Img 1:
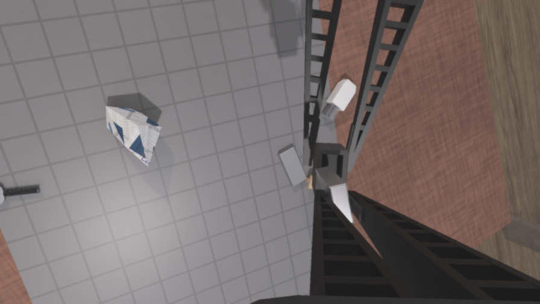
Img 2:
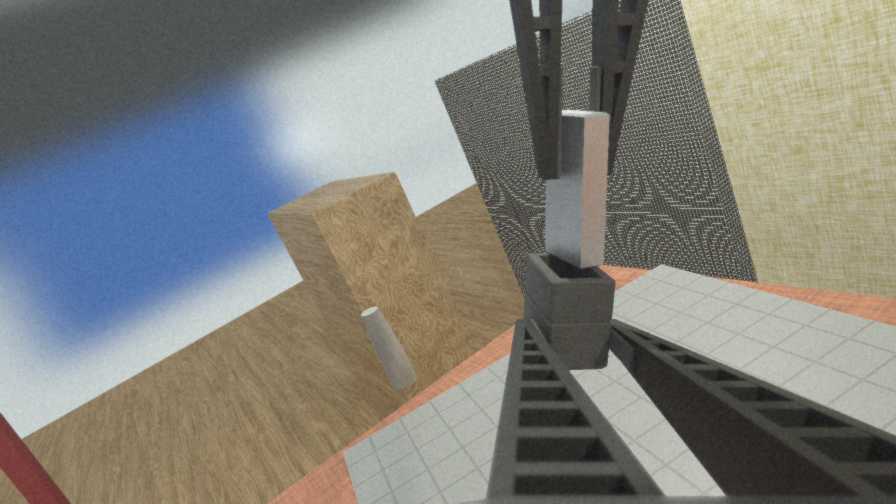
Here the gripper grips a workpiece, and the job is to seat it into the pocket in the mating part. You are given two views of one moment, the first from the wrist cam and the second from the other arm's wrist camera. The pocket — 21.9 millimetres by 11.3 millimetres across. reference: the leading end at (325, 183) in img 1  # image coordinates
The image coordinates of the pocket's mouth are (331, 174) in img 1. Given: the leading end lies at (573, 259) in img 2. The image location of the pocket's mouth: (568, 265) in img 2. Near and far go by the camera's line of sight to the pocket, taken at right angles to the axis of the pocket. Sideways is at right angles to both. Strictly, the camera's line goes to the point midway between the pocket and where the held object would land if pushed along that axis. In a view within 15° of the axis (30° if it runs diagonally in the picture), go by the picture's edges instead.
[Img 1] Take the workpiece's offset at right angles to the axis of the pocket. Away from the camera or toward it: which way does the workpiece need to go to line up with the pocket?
toward

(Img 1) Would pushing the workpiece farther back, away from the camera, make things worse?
Yes

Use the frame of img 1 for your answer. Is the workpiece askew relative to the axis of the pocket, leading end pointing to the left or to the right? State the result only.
Left

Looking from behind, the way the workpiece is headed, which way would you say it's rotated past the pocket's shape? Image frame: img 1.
Counterclockwise.

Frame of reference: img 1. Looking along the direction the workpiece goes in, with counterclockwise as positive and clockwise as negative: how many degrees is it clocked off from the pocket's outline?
15°

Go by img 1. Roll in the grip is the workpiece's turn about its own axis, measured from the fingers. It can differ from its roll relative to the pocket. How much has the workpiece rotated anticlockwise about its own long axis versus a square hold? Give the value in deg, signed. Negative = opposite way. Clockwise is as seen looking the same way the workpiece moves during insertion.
15
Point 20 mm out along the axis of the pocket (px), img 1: (336, 183)
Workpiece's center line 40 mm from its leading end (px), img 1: (341, 204)
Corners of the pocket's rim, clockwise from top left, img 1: (322, 154), (343, 155), (340, 194), (319, 193)
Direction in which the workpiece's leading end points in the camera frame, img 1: [-0.01, -0.14, 0.99]
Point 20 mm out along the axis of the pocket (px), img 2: (573, 194)
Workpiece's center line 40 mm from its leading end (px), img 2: (576, 115)
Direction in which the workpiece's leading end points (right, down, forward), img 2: [0.05, 0.95, 0.30]
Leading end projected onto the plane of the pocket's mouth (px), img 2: (573, 260)
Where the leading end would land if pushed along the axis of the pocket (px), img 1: (325, 182)
